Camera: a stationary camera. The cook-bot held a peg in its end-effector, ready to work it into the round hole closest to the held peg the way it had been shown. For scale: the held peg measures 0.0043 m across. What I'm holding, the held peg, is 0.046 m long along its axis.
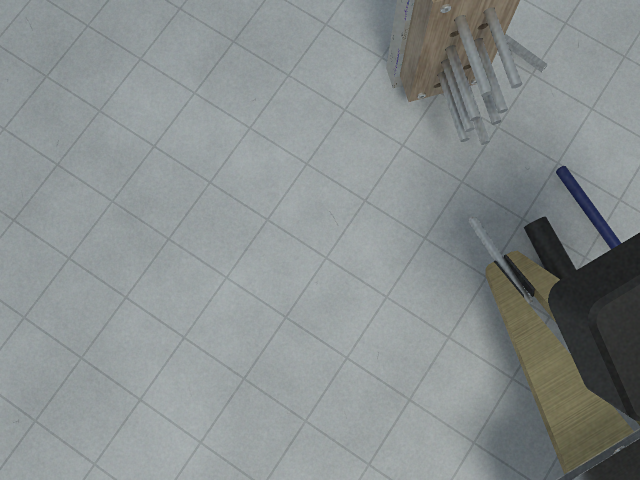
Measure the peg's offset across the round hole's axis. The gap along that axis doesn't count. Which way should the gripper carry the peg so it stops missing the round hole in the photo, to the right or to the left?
It should carry it to the right.
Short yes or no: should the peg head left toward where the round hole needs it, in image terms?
No
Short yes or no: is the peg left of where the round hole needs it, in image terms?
Yes
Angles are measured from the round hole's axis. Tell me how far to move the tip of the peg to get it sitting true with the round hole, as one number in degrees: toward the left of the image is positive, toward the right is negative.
-15°
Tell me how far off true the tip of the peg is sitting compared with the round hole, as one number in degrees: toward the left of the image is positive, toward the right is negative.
15°
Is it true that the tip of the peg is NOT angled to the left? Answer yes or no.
no
